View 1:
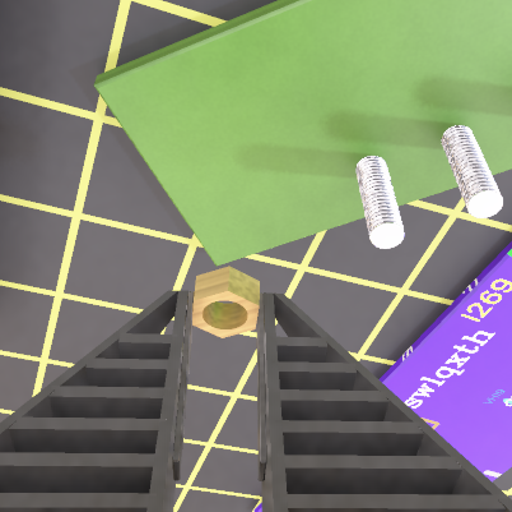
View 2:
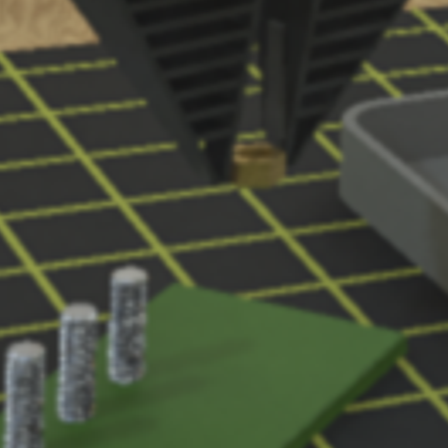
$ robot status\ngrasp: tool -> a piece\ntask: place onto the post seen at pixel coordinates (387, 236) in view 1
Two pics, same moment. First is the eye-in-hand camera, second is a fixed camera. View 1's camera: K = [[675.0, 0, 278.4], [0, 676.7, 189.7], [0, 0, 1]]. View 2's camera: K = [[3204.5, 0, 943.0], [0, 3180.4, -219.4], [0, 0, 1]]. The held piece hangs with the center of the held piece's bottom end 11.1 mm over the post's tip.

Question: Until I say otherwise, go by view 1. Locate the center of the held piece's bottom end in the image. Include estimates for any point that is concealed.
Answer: [226, 289]
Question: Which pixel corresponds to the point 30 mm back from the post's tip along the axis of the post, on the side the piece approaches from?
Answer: [423, 389]
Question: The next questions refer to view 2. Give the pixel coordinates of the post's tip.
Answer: [129, 274]
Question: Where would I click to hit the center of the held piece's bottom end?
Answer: [252, 179]
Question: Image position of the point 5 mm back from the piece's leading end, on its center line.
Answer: [253, 153]
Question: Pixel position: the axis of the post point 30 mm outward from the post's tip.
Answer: [134, 115]
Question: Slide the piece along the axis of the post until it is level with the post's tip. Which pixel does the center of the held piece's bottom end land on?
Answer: [250, 235]
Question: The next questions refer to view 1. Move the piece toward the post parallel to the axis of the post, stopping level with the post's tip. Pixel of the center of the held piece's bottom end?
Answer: [228, 239]
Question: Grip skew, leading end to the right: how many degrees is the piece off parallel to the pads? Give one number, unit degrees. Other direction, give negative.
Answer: 1
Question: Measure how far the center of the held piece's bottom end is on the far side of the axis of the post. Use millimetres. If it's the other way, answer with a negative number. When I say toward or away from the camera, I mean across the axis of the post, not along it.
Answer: -3
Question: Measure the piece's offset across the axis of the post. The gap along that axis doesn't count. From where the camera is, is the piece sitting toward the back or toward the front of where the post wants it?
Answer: front
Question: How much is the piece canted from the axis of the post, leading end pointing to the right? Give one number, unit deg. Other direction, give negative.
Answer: 2
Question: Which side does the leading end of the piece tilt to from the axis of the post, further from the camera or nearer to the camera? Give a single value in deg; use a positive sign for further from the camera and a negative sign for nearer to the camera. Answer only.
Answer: -2
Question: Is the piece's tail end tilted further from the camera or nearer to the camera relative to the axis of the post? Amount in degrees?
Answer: 2° further
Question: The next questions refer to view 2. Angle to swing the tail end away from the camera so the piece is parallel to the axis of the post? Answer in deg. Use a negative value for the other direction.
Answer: -3
